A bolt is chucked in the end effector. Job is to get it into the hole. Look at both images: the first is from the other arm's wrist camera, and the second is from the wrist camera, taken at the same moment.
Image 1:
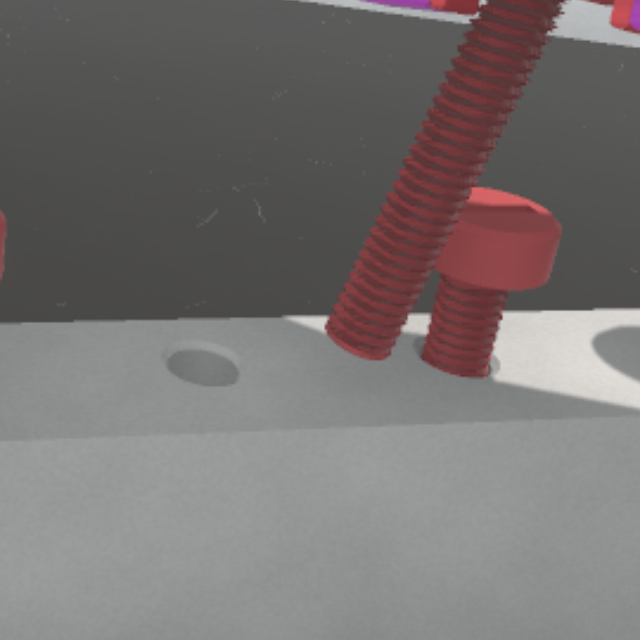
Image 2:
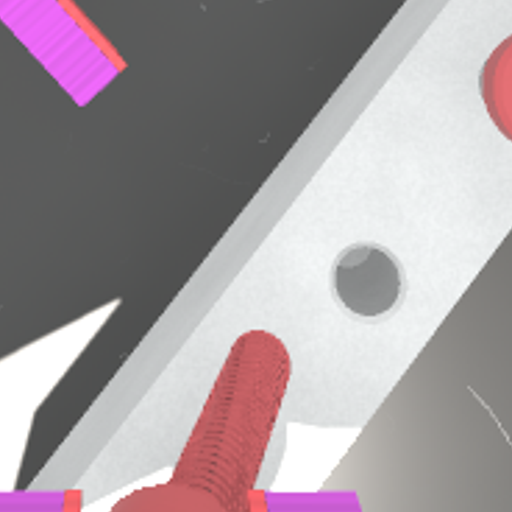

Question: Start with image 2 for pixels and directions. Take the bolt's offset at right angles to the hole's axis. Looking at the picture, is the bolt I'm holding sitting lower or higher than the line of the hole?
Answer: lower

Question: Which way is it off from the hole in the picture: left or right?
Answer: Left

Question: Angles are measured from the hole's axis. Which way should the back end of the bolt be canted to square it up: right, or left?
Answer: It should be canted right.

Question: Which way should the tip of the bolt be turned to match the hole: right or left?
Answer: Left

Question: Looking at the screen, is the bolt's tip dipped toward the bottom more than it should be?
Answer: No

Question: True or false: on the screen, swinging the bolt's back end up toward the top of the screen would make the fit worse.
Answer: False

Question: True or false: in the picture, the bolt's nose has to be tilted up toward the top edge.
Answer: False
